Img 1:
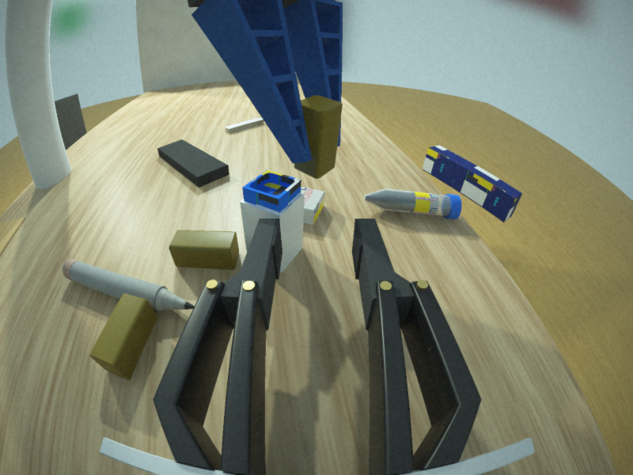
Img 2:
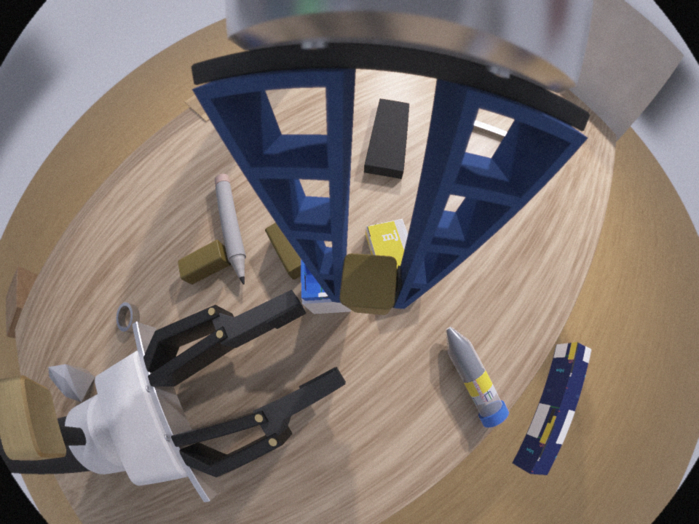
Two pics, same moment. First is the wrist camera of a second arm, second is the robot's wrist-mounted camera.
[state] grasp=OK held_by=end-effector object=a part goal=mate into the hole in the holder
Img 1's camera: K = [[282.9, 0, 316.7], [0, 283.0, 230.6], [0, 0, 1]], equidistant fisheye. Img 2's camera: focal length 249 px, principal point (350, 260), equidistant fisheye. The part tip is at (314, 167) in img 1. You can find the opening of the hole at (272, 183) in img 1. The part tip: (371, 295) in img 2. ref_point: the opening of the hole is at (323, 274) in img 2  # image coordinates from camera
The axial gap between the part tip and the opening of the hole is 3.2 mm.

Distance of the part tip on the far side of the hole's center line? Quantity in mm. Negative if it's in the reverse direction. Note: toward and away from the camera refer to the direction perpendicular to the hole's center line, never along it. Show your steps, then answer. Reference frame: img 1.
Img 1: tip at (314, 167), hole at (272, 183)
Img 2: tip at (371, 295), hole at (323, 274)
Let g be the gap along the axis, d the offset away from img 1's camera, and s the offset to the right in img 1
s ≈ 24.1 mm
In img 1 it looks 8.7 mm out along the axis: 0.87 g + 0.49 d - 0.04 s = 8.7
In img 2 it looks 18.7 mm across the axis (right is positive): 0.98 d + 0.2 s = 18.7
Solving: g = 3.1 mm, d = 14.2 mm
Answer: 14.2
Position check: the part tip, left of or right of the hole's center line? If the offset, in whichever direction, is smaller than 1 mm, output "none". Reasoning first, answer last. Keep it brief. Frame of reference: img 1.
Tip at (314, 167), hole at (272, 183)
Gap along the axis ≈ 3.2 mm
Pushed straight in, it lands at (314, 171)
Its miss has a component of 41.8 px right
Scale that way ≈ 1.73 px/mm
Offset = 41.8 / 1.73 = 24.2 mm
Answer: right
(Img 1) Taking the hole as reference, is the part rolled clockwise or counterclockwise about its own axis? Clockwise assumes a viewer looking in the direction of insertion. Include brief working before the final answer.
Across its tip, its midline runs from (302, 161) to (326, 173)
Matched to the hole, that would run from (301, 162) to (328, 171)
So it's rolled about 10° clockwise
Answer: clockwise
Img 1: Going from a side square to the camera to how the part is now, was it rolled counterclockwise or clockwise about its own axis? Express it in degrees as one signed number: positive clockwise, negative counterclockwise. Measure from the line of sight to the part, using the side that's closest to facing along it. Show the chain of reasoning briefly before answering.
Across its tip, its midline runs from (302, 161) to (326, 173)
Square to the camera, that would run from (299, 166) to (329, 168)
So it's rolled about 36° clockwise
Answer: 36
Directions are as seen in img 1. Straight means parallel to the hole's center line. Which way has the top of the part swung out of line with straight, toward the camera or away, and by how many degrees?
Toward the camera, 7°
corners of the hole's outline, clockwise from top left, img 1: (246, 186), (267, 171), (296, 180), (277, 196)
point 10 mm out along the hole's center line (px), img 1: (271, 167)
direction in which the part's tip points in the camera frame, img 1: [-0.07, 0.68, 0.73]
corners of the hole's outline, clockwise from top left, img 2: (304, 258), (340, 255), (343, 291), (304, 294)
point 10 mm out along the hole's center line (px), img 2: (320, 268)
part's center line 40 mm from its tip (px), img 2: (368, 281)
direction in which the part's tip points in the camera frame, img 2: [0.11, 0.26, 0.96]
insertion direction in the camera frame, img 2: [0.01, 0.33, 0.94]
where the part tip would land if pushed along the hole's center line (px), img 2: (371, 296)
